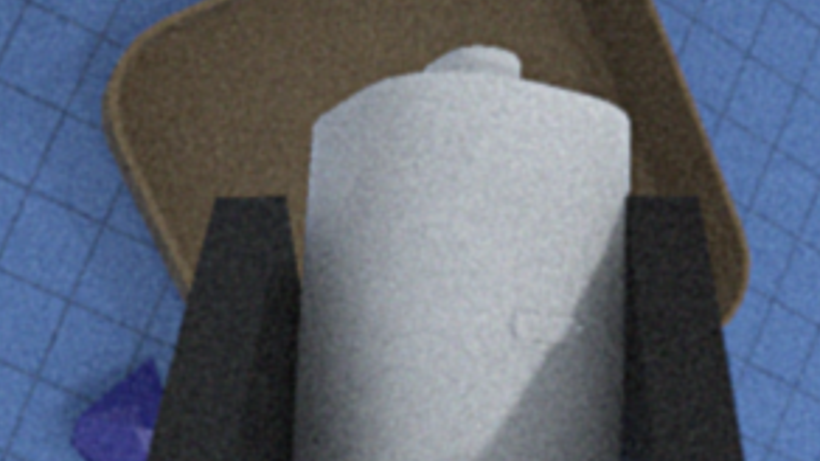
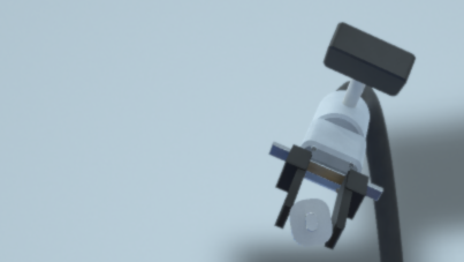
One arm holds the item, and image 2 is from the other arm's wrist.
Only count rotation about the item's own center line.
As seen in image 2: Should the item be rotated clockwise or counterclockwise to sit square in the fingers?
clockwise
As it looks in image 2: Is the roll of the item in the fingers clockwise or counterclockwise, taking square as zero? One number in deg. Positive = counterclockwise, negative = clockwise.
31
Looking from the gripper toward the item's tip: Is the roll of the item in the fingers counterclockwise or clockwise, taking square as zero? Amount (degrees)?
31° clockwise
